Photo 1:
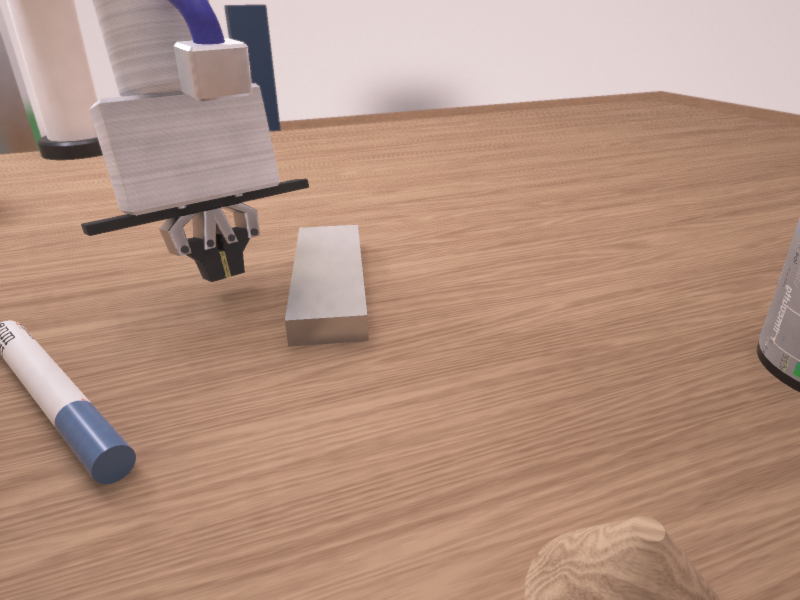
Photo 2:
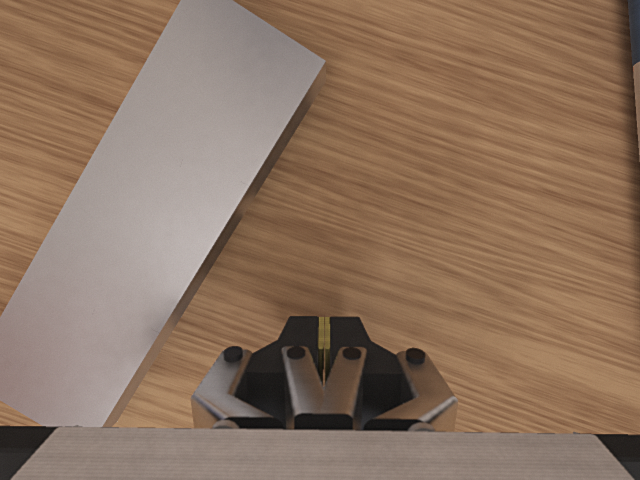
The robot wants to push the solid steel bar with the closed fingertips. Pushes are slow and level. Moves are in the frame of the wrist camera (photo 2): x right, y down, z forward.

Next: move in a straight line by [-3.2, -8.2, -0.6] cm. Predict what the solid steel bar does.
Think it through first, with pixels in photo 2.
The push goes from [324, 341] to [215, 65].
In photo 2, it goes mostly up.
The center of mass is at [151, 225]. Projected to the push's height, it's at [144, 226].
The push's line passes right of the center of mass.
Pushing up, right of the center of mass, turns it counterclockwise.
Answer: It slides, and turns counterclockwise by about 25° (seen from above).
